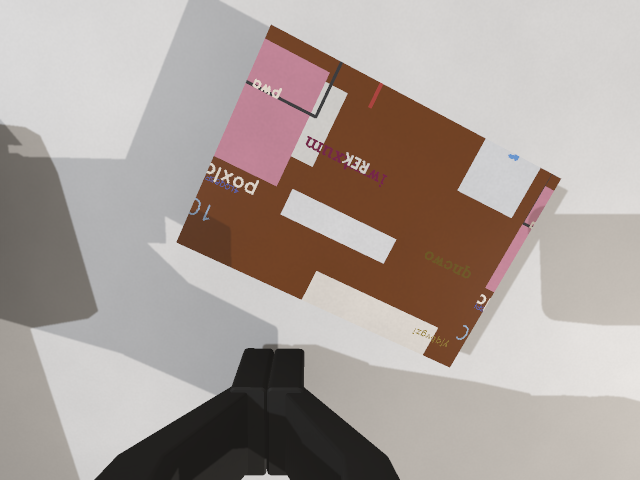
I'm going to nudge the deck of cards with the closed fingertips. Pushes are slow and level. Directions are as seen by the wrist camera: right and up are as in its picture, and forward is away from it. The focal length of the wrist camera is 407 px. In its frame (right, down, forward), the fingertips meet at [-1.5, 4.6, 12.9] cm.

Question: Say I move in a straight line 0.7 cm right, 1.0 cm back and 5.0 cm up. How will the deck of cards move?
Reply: It slides, and turns clockwise by about 25° (seen from above).
